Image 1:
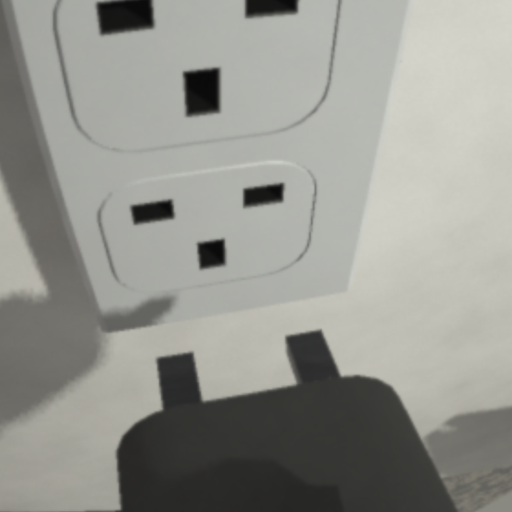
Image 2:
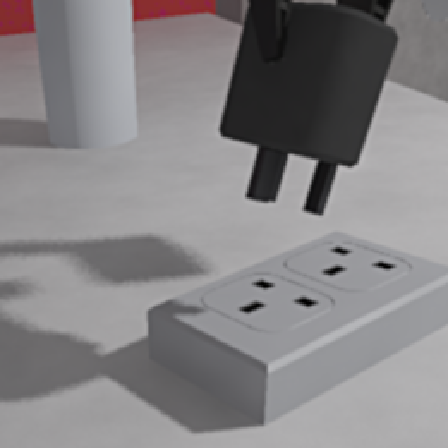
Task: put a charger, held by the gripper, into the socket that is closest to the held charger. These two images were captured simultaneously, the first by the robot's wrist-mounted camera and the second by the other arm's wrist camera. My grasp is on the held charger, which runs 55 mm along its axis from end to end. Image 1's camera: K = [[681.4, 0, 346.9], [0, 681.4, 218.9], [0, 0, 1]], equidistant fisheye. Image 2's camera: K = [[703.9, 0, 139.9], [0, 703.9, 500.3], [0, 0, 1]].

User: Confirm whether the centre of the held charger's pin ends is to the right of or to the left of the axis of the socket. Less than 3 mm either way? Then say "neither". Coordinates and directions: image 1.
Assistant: neither

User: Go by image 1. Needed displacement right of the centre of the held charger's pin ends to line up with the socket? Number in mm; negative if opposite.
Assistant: 0.1

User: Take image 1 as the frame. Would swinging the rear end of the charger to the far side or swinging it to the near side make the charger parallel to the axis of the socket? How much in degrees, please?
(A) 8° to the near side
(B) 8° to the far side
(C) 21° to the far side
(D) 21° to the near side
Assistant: C

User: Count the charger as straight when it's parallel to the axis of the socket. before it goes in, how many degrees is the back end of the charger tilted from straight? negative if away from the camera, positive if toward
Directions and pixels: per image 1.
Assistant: +21°

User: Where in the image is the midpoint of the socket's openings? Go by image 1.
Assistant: (210, 233)

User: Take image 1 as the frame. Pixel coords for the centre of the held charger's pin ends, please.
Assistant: (244, 389)

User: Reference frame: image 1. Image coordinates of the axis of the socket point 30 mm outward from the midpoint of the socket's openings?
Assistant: (238, 362)

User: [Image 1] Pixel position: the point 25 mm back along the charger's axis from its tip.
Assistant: (275, 500)

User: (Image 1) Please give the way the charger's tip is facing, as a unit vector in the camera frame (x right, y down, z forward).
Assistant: [-0.29, -0.50, 0.81]

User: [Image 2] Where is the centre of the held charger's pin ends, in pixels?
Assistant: (271, 203)

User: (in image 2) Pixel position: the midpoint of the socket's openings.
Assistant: (266, 300)

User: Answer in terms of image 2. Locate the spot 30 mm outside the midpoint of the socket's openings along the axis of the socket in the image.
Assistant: (270, 220)

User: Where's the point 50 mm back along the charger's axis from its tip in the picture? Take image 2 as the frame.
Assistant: (318, 34)

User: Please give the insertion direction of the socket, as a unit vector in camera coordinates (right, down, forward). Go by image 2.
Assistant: [0.07, 0.75, 0.65]

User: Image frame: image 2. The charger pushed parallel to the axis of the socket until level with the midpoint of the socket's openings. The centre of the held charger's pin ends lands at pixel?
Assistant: (265, 300)

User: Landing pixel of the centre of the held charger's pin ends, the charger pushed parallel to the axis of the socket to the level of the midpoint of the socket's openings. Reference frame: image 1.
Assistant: (210, 233)
